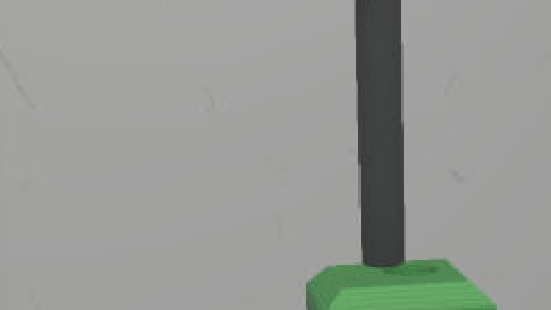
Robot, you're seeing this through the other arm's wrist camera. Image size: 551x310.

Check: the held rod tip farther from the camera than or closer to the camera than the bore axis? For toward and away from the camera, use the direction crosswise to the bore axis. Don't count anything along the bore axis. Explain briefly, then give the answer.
Leading end at (383, 260), bore at (410, 270)
Gap along the axis ≈ 0.5 mm
Pushed straight in, it lands at (383, 264)
Its miss has a component of 5.9 px farther from the camera
Scale that way ≈ 1.73 px/mm
Offset = 5.9 / 1.73 = 3.4 mm
=> Farther
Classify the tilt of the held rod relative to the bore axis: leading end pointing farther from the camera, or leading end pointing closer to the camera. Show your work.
If it were straight, the held rod would be seen about 79° from end-on
It's seen about 71° from end-on
Its rear end leans 79 - 71 = 8° closer to the camera, so its leading end points farther from the camera
=> Farther
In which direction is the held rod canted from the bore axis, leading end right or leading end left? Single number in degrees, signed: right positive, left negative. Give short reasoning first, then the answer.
Leading end at (383, 260)
20 mm back along its center line: (379, 85)
If it were straight, that would be at (377, 81)
The difference has a component of 2.0 px right
At about 9.19 px/mm, that's 2.0 / 9.19 = 0.2 mm
Its rear end leans asin(0.2 / 20) = 1° that way, so its leading end points left
=> -1
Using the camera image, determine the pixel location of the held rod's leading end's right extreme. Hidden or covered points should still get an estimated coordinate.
(404, 260)
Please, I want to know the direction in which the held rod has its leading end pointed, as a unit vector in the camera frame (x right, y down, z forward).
[0.03, 0.92, 0.39]
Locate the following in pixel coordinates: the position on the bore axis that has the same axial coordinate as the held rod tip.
(410, 265)
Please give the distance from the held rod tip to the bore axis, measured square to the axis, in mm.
4.6
